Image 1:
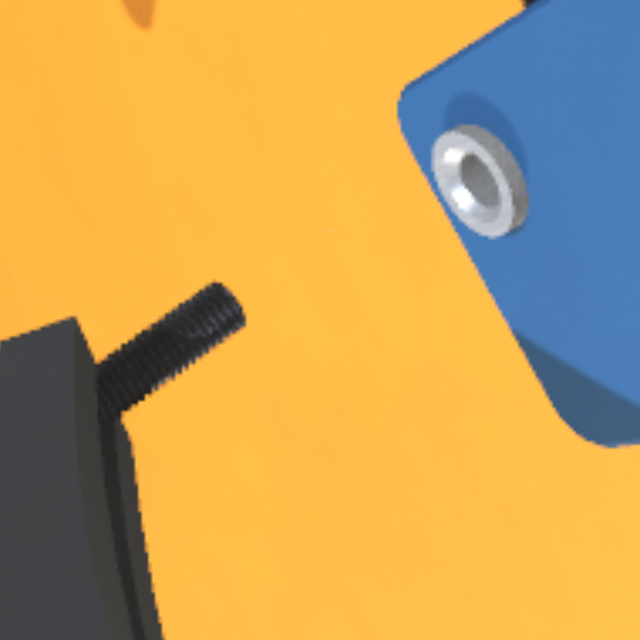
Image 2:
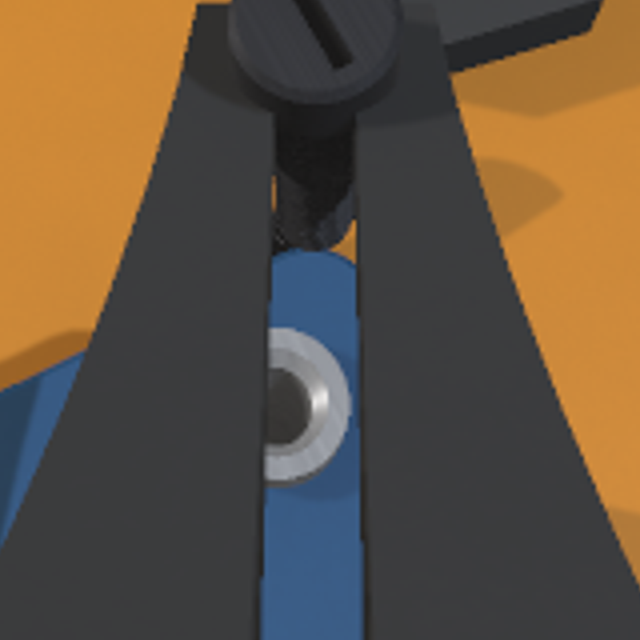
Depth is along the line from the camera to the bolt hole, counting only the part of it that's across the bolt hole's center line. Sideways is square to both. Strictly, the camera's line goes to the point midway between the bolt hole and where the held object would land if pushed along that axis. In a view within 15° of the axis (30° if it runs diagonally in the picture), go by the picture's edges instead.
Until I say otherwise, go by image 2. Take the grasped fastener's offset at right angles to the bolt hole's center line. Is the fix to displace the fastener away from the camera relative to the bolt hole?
No
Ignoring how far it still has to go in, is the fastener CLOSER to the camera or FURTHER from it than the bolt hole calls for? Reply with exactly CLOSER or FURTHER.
FURTHER
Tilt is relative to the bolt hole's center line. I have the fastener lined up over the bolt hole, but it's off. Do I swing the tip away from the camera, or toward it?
Toward the camera.
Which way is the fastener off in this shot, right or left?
It's off to the left.
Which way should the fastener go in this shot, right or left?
It should go right.
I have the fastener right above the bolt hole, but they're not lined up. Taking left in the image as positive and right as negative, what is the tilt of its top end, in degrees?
6°
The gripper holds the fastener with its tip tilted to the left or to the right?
The tip is tilted to the right.
